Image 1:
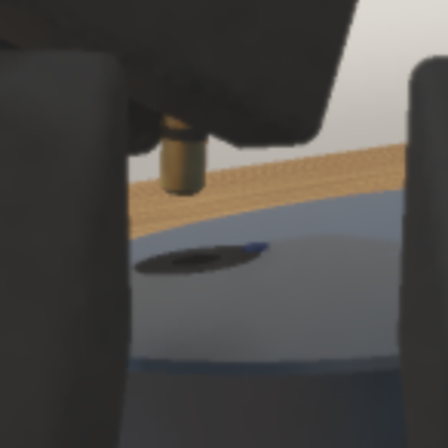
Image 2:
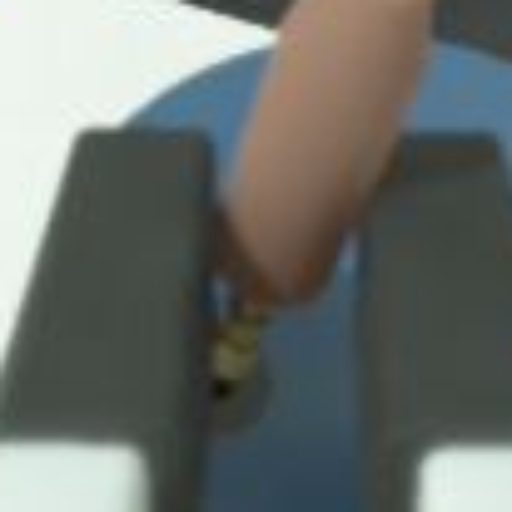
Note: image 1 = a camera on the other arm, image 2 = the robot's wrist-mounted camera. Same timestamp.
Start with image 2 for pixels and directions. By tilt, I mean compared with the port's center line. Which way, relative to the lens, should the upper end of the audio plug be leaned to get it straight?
Toward the lens
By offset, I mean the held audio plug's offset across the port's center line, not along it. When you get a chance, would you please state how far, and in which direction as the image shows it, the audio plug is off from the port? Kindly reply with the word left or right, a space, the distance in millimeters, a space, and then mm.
right 1 mm
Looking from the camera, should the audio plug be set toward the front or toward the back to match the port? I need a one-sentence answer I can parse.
It should be set toward the back.
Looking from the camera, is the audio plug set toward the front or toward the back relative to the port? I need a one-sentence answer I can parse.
It is set toward the front.
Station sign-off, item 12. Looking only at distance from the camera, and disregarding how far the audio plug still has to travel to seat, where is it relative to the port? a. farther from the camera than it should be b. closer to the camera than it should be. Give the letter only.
b
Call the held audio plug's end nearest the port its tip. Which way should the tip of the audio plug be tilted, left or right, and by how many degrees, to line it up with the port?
Right, 8 degrees
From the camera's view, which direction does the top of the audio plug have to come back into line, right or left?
Left
